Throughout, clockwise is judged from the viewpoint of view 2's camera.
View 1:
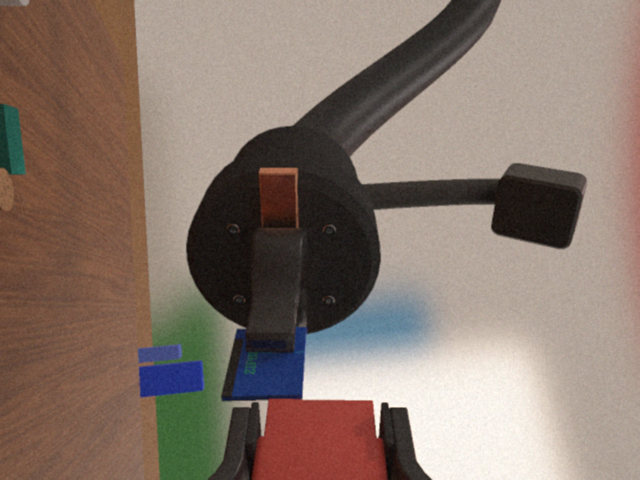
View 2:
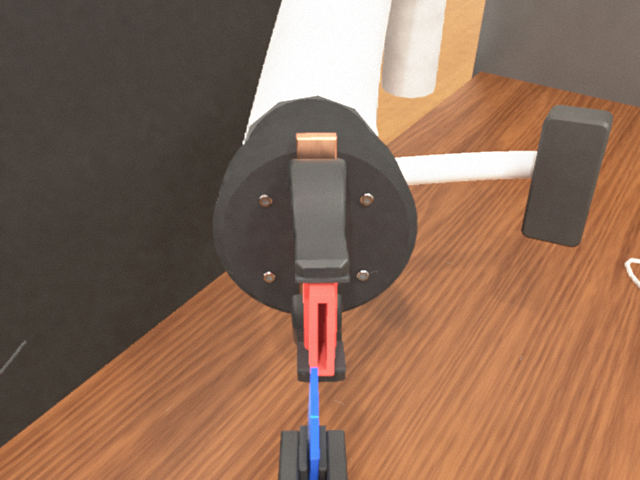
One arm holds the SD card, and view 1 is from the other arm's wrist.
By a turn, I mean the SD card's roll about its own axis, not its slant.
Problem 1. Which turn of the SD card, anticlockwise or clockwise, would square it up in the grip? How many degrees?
anticlockwise, 3°

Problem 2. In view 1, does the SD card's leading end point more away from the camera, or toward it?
toward
